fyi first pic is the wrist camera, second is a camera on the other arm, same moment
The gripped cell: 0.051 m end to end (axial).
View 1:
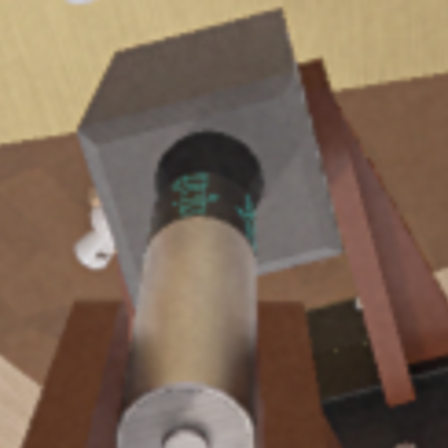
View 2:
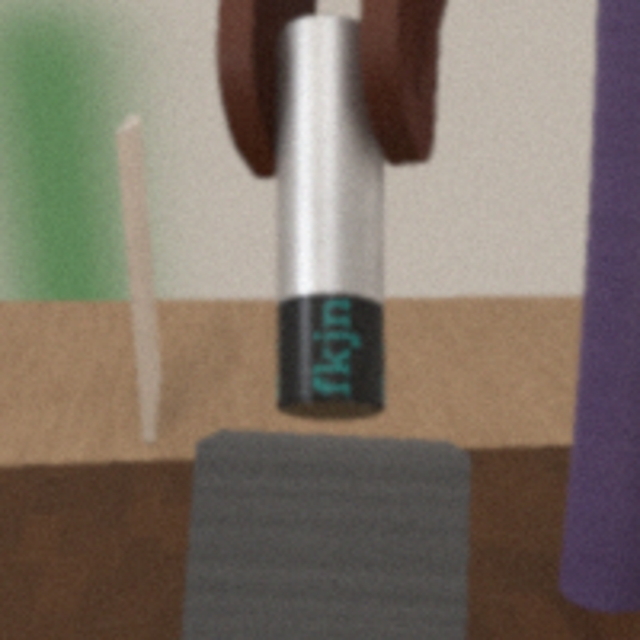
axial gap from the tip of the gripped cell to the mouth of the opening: 6.8 mm
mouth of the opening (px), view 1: [209, 183]
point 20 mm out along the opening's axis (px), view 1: [205, 230]
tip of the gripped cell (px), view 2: [331, 411]

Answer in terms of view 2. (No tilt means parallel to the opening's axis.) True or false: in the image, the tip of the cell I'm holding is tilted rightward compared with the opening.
True
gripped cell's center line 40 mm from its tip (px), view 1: [190, 385]

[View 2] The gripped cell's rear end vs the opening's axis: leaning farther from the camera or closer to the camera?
closer

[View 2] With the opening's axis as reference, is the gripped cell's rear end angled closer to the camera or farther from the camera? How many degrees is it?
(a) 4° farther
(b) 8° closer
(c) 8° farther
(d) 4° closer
b
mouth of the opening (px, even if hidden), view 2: [338, 466]
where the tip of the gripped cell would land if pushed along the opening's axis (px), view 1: [205, 202]

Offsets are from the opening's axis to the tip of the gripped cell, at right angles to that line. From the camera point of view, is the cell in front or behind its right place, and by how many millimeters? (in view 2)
In front, 2.5 mm

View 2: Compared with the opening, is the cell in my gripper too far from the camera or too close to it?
It's too close to the camera.

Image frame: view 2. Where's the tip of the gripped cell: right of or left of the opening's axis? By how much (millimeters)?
left, 1.4 mm
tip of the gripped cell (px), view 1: [203, 217]
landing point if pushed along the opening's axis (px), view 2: [328, 461]
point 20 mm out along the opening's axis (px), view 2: [345, 326]

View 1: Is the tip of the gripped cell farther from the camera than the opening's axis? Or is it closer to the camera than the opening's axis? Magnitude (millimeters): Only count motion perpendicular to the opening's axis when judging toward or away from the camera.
farther, 2.9 mm
